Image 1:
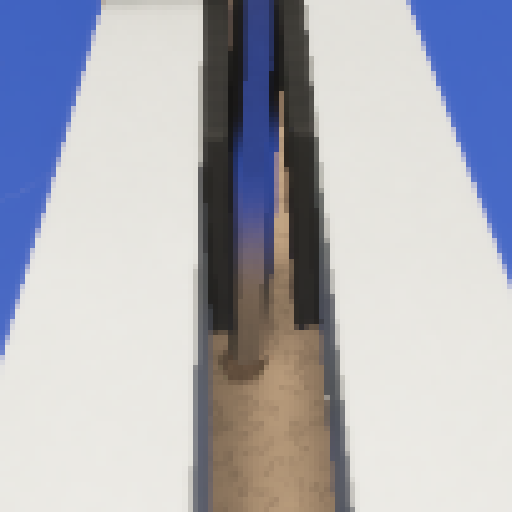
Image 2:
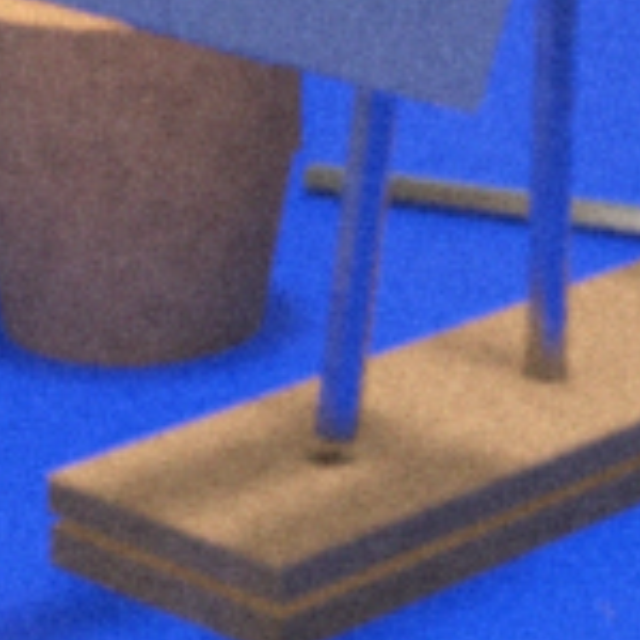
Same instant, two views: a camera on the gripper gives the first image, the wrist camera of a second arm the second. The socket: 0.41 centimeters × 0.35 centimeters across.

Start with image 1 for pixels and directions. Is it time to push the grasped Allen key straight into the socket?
Not yet. Swing the grasped Allen key's back end 3° to the left and 7° toward the viewer, pivoting on its leading end. Then slide it straight in.
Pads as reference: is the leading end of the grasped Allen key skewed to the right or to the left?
left
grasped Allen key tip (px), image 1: x=248, y=348
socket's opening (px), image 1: x=243, y=359
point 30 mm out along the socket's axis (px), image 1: x=232, y=168
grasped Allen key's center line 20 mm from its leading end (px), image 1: x=252, y=197
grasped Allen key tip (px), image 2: x=335, y=438
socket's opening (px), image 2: x=329, y=457
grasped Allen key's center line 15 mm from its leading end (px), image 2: x=358, y=248
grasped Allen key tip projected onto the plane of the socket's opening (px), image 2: x=335, y=458
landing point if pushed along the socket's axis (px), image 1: x=248, y=357
